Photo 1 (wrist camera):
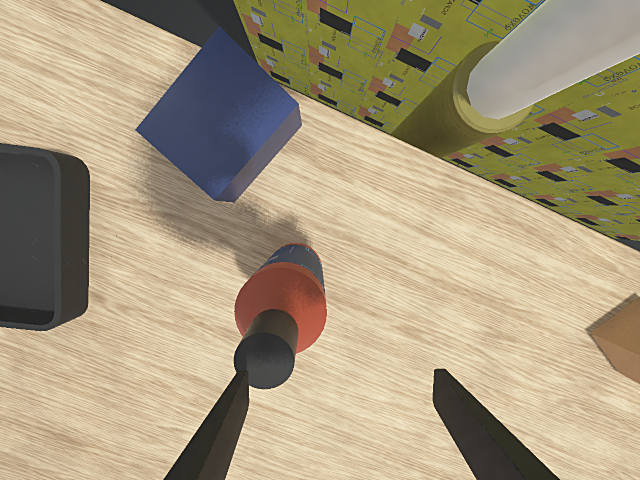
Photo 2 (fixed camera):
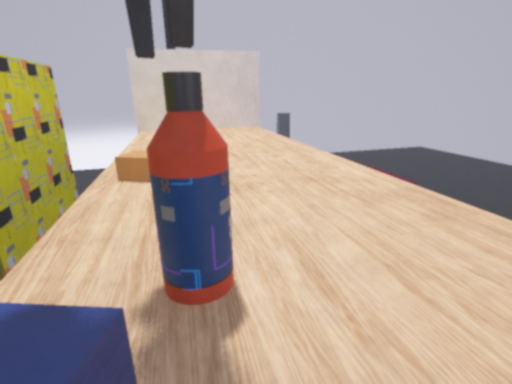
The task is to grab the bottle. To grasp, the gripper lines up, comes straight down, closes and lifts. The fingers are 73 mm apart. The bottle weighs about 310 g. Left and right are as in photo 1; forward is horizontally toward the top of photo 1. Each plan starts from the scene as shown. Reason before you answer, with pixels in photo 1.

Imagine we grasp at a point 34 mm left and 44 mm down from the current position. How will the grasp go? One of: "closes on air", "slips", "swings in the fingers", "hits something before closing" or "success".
Open fingertips: (209, 332) and (337, 331)
Their height above the table: 152 mm
Way in: clear.
The fingers overlap it by 28 mm from their tips.
Width at the pads: 27 mm
Once gripped, the pads press on it head-on.
Weight: about 310 g
Center of mass: (289, 288), 0 mm horizontally from the middle of where it's gripped
The pads can hold that.
Answer: success

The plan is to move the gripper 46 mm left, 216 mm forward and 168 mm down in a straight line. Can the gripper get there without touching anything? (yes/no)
Path of the gripper's tip: (341, 386) to (278, 57)
Height above the table: 196 mm to 28 mm
After 231 mm, a finger hits the box at (240, 73).
Answer: no
